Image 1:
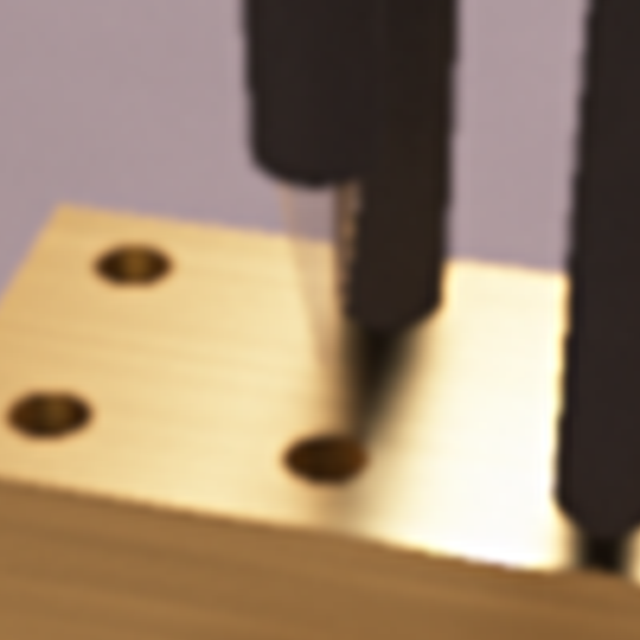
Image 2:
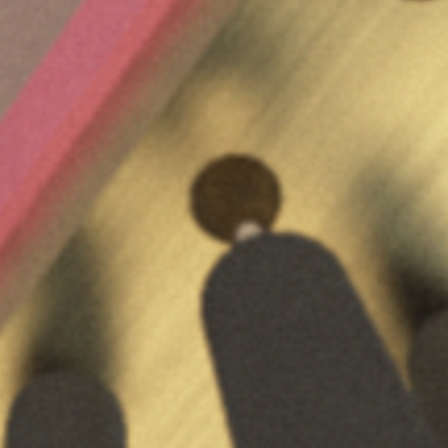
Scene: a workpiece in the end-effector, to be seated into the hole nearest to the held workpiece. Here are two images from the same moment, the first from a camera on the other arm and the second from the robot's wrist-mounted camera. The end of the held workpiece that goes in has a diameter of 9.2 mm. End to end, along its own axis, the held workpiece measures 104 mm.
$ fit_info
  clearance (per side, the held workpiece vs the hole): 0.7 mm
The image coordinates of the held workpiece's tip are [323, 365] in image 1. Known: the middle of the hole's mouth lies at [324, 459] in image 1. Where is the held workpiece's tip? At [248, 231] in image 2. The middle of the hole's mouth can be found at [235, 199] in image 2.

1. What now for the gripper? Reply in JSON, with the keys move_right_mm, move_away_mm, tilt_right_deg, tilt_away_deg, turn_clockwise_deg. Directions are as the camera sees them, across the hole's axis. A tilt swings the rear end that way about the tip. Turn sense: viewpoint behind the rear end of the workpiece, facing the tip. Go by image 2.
{"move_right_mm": -0.5, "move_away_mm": -0.1, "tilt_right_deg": -2, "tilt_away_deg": 1, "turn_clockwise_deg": 0}

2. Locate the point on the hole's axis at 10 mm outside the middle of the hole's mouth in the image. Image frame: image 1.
[325, 386]

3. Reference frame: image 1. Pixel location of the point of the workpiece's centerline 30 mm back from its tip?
[315, 117]

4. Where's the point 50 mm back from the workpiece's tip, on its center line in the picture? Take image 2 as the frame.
[309, 392]

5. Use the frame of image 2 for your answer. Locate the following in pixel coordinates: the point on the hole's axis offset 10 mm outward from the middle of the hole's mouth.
[241, 225]

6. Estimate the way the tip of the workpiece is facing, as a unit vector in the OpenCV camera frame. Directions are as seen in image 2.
[-0.03, -0.36, 0.93]

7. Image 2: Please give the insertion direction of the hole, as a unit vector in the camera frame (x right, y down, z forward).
[0.00, -0.39, 0.92]

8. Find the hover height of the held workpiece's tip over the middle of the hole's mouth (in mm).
12 mm

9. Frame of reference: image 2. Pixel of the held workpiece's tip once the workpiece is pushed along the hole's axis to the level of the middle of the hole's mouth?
[240, 199]

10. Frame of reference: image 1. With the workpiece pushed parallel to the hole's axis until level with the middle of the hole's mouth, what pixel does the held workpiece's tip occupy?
[323, 456]

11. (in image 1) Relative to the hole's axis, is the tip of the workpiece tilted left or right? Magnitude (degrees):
right, 2°
